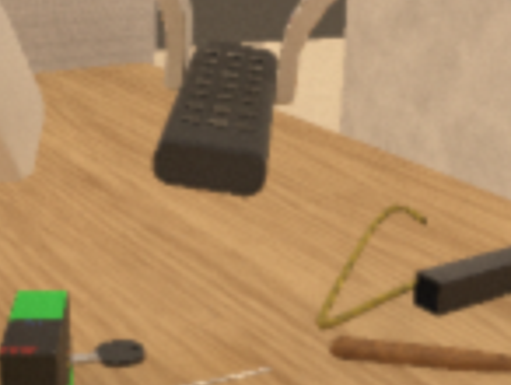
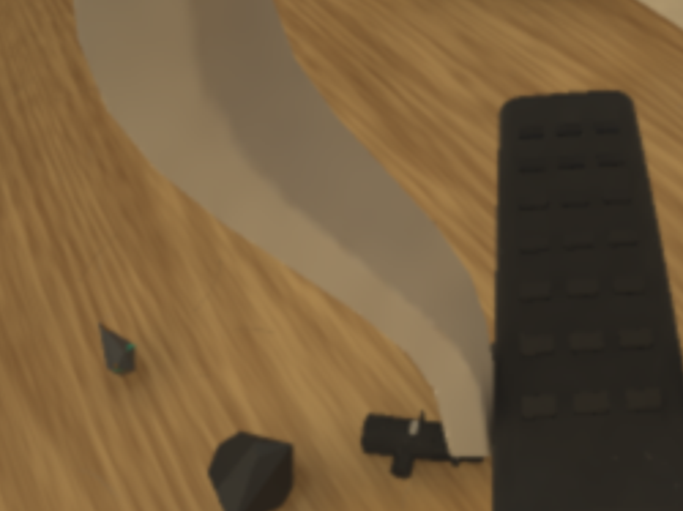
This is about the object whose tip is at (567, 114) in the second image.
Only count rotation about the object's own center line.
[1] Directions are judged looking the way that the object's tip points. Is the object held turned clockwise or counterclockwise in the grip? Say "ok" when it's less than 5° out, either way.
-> ok
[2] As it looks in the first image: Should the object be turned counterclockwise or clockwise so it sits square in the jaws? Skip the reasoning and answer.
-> counterclockwise
